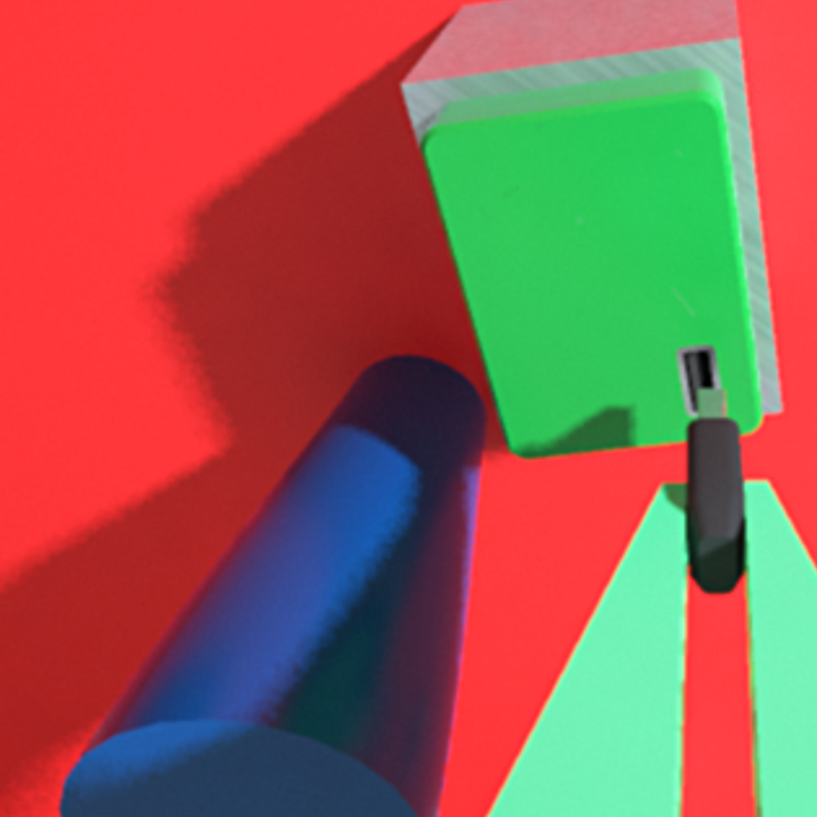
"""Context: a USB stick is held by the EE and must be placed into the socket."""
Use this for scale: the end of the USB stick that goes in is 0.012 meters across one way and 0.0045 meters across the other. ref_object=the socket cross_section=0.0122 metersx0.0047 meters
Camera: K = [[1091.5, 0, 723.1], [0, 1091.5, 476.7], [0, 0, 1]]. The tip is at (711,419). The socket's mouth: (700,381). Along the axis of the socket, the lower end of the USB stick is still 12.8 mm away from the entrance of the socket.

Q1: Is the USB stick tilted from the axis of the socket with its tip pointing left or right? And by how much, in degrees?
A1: left, 1°

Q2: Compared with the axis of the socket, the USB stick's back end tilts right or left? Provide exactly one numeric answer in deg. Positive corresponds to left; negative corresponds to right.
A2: -1

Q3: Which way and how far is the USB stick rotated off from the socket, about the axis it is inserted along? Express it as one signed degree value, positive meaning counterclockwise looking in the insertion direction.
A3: -7°

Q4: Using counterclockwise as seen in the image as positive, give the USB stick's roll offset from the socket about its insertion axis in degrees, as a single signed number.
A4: -7
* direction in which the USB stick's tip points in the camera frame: [-0.03, -0.59, 0.81]
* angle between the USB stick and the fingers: 1°
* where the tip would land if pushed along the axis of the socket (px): (710,380)
